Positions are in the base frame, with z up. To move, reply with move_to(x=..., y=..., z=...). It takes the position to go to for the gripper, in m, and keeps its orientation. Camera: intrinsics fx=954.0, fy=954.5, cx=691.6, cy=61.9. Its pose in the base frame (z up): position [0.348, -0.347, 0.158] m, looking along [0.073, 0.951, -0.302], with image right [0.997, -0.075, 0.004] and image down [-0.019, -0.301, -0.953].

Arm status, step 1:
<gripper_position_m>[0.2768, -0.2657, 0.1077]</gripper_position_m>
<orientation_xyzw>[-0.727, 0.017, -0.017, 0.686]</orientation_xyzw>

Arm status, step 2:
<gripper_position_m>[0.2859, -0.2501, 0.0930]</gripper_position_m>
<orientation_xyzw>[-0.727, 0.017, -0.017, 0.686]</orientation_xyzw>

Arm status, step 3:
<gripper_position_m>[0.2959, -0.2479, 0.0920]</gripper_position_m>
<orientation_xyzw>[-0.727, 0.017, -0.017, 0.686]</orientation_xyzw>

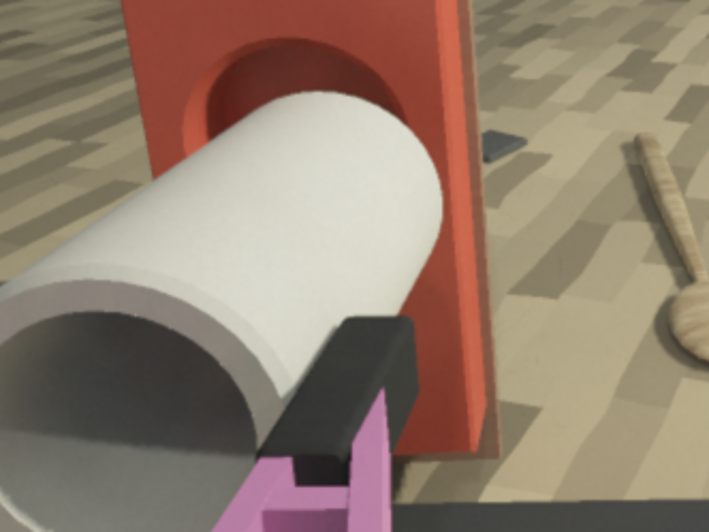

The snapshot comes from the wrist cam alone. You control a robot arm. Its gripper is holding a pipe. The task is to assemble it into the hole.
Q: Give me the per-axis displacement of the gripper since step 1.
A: [0.0191, 0.0178, -0.0157]
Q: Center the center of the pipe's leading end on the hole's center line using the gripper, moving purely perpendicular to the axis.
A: move_to(x=0.2836, y=-0.2479, z=0.0925)
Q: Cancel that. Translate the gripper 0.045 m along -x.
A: move_to(x=0.2509, y=-0.2479, z=0.0920)
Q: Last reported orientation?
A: [-0.727, 0.017, -0.017, 0.686]
